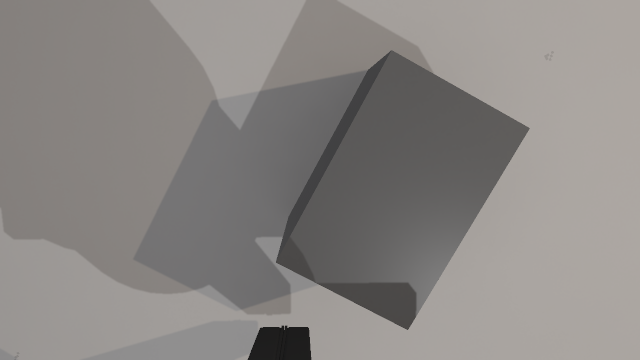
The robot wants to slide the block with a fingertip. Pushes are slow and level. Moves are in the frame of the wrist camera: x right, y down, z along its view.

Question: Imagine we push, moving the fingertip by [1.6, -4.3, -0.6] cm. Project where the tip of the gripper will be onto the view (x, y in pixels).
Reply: [340, 194]

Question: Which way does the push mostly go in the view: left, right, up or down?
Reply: up

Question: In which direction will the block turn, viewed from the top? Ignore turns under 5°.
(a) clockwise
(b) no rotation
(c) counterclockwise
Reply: a

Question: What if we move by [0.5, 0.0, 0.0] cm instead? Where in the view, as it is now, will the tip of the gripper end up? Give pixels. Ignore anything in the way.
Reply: [301, 342]
